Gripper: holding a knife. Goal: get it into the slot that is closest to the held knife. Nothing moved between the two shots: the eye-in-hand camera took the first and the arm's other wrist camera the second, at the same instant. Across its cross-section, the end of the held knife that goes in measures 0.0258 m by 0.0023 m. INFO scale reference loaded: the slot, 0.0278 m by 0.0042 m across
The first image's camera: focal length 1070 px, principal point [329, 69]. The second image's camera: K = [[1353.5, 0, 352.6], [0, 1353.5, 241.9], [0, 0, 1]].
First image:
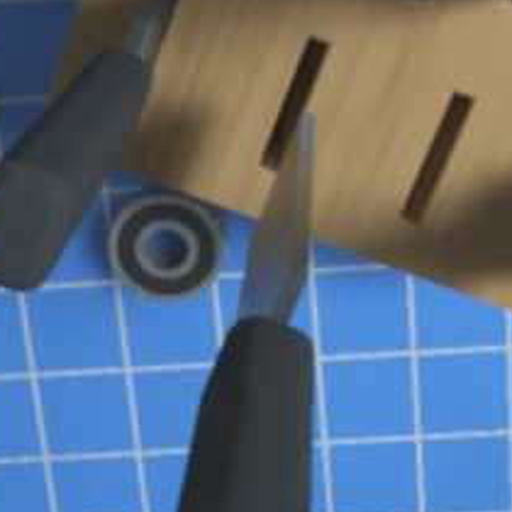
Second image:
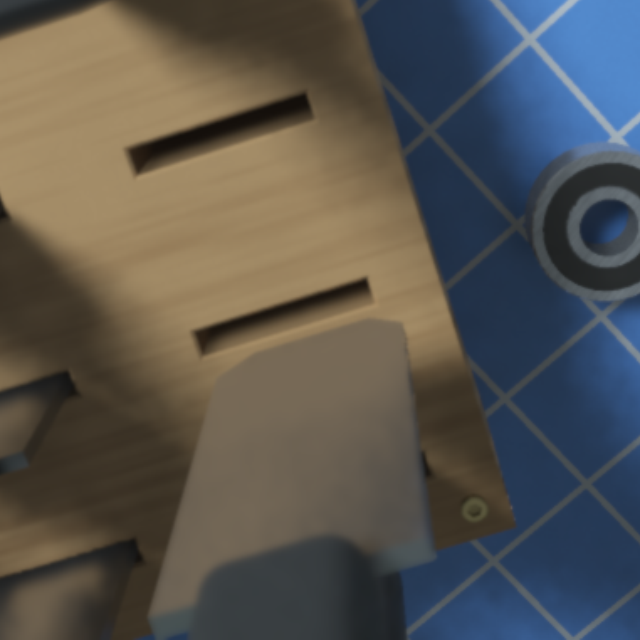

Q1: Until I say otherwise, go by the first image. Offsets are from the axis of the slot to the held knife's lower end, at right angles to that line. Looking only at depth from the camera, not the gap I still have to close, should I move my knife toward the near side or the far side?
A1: Toward the near side.

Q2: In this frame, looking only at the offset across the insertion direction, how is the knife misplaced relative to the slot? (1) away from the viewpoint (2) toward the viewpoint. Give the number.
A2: 1

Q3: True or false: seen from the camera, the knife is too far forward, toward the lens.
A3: False
